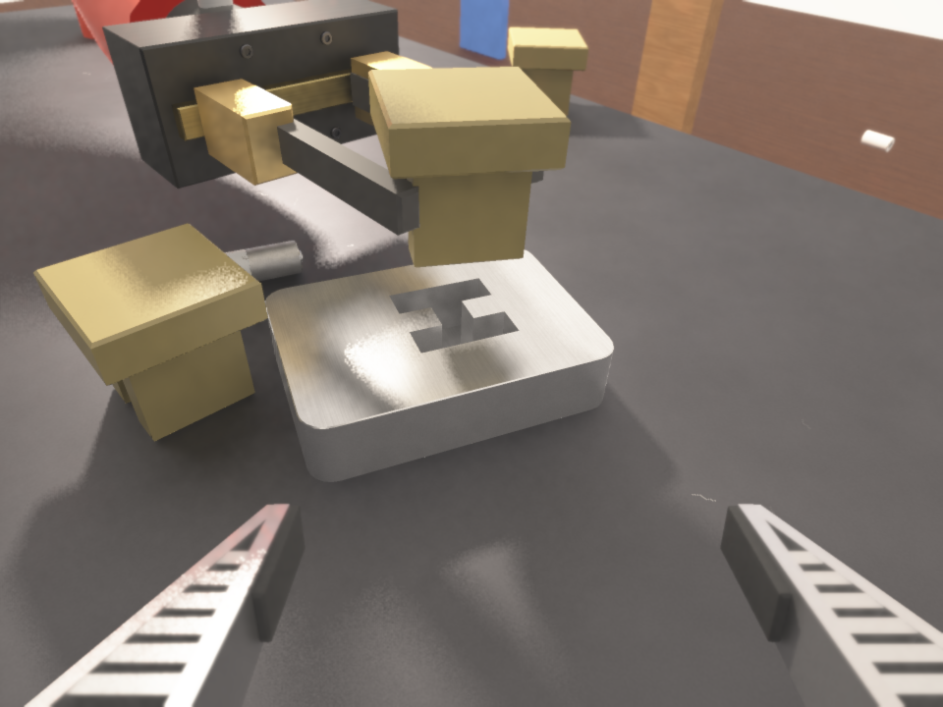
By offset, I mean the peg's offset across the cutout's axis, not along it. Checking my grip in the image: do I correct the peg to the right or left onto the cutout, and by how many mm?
Left, 1 mm
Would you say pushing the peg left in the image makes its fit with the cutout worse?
No
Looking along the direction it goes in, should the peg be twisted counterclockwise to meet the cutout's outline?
Yes.
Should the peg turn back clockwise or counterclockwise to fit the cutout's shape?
counterclockwise
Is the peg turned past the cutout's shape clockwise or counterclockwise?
clockwise
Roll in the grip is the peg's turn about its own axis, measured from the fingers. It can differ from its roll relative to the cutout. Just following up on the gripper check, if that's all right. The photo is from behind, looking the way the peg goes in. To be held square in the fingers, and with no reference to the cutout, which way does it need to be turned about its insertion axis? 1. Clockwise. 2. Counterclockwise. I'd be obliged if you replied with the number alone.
2
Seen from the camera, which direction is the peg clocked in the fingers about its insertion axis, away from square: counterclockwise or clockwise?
clockwise
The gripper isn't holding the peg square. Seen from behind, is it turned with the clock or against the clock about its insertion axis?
It's turned with the clock.
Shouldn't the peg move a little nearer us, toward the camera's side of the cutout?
Yes
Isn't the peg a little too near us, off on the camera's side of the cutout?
No
